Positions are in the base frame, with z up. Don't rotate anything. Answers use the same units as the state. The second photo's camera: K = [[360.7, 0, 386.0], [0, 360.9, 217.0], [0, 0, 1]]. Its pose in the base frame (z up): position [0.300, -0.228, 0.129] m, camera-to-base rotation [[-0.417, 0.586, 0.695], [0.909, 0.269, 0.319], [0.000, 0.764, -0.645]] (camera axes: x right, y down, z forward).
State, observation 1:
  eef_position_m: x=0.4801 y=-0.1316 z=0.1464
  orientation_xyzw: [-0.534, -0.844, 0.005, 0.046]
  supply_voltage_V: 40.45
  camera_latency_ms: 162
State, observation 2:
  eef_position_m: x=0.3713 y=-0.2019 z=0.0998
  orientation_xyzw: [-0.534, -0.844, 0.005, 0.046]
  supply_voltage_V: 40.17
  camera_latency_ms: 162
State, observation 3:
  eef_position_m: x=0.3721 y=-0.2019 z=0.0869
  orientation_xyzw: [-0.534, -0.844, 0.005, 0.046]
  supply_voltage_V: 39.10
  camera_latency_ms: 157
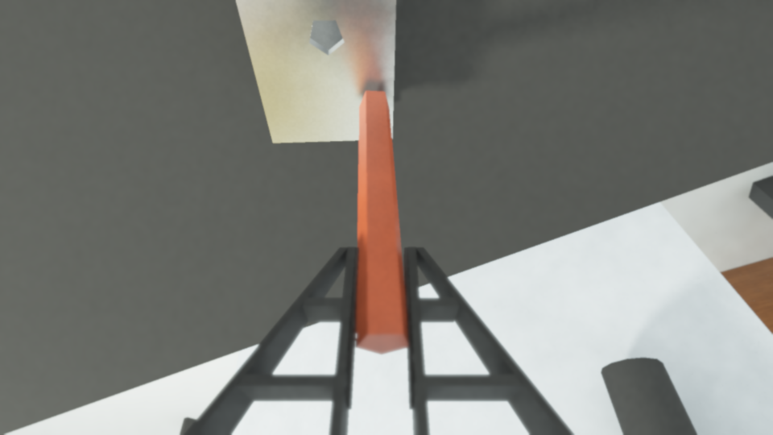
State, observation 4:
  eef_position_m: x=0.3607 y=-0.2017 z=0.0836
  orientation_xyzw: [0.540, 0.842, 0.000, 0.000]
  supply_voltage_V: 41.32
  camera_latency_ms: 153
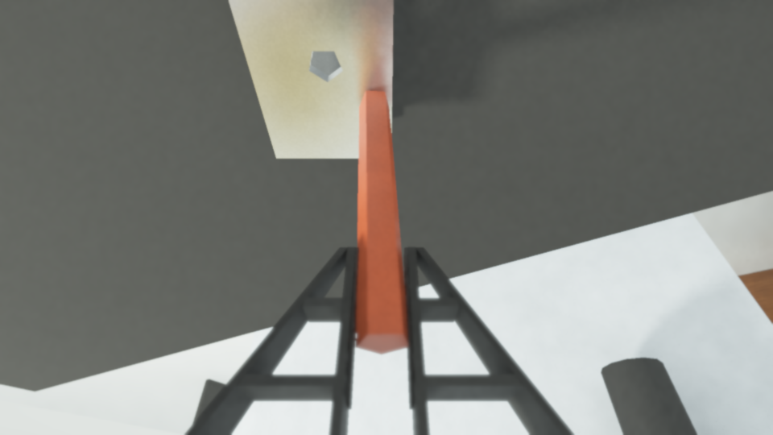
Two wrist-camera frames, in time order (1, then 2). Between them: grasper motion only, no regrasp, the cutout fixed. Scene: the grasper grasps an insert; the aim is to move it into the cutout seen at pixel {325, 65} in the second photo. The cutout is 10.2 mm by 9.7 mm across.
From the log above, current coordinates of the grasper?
x=0.3607 y=-0.2017 z=0.0836
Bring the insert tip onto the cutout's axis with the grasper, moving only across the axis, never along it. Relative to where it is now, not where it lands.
x=-0.0052 y=-0.0183 z=0.0000
